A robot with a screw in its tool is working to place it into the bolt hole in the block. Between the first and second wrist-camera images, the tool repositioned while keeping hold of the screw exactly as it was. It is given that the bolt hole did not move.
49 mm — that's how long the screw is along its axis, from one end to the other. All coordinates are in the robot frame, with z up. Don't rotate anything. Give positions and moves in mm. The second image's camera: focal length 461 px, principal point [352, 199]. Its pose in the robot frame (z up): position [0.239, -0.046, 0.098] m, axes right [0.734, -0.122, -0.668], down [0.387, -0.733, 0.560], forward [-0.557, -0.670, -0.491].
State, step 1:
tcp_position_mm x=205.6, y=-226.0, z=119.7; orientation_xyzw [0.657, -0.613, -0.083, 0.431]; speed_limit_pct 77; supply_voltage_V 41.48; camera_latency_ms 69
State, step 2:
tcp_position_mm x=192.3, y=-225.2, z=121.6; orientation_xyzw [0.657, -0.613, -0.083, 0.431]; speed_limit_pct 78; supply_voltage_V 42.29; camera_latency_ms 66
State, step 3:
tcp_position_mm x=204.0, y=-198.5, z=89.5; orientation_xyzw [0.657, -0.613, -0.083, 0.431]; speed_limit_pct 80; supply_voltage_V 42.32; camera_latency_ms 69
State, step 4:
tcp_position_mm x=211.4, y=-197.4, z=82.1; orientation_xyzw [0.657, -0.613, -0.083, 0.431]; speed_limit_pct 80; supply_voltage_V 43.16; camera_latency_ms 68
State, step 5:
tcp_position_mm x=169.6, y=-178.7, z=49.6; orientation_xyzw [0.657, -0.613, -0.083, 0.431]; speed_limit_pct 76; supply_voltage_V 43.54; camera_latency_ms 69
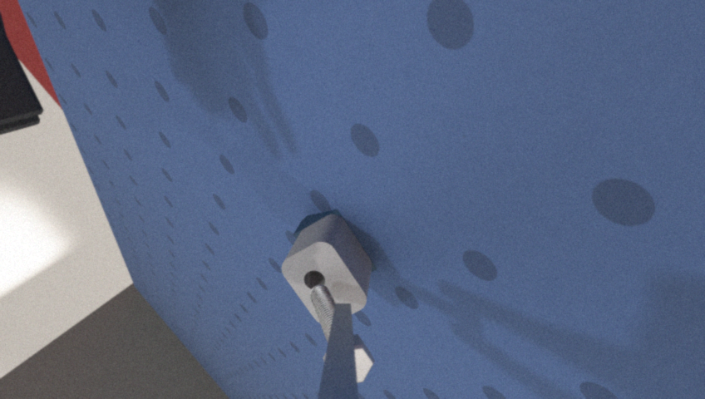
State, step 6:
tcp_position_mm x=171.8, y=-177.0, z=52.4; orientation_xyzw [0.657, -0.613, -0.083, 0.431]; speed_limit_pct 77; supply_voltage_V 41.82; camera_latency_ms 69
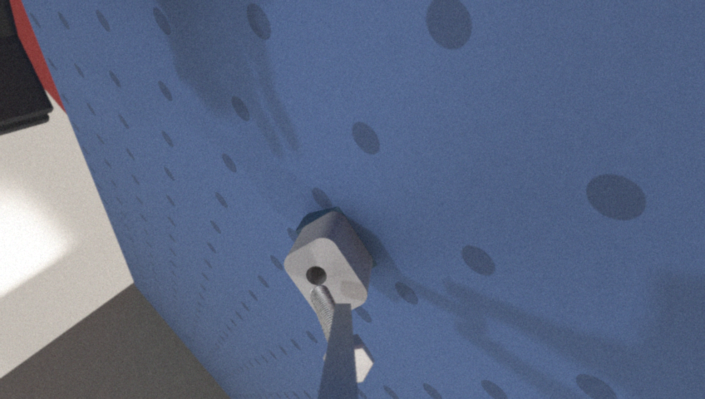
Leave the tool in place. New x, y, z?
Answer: x=171.8, y=-177.0, z=52.4
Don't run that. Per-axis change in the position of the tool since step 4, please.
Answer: x=-39.6, y=20.4, z=-29.7
